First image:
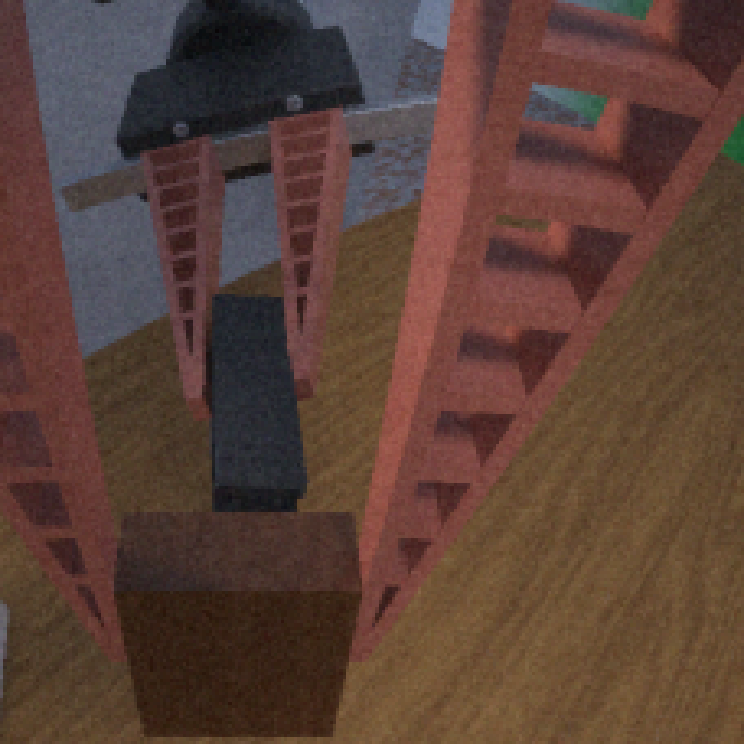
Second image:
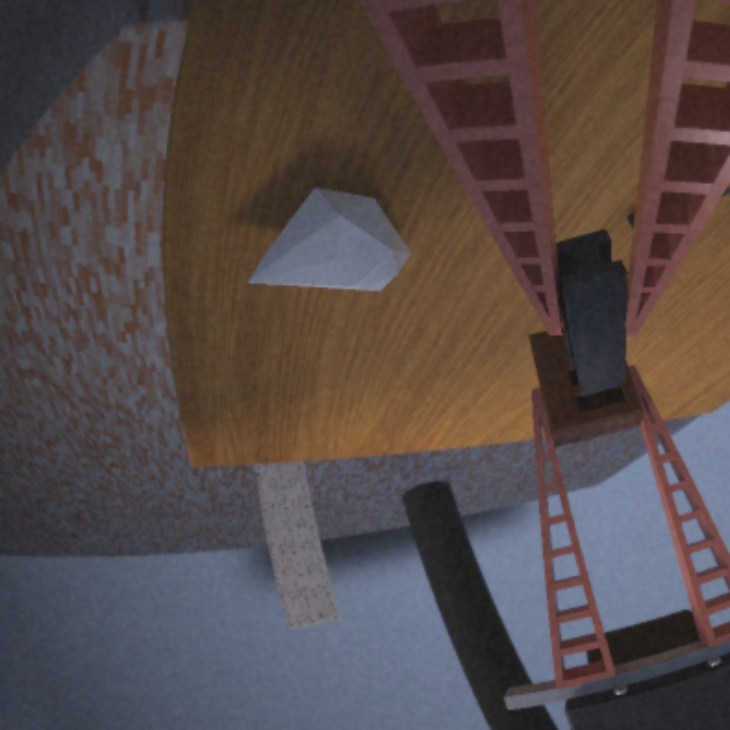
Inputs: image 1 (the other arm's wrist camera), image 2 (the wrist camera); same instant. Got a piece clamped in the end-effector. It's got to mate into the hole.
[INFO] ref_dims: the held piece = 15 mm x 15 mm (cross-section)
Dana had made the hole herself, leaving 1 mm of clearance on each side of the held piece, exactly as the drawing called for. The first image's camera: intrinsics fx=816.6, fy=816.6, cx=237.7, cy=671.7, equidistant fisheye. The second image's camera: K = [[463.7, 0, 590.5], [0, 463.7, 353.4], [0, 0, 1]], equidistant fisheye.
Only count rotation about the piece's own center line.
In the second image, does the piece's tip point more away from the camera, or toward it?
Away
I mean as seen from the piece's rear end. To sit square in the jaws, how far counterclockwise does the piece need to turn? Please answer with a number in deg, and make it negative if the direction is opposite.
-19
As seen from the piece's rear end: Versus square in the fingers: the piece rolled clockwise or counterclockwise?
Counterclockwise
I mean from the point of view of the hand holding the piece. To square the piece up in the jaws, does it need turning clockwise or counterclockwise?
Clockwise
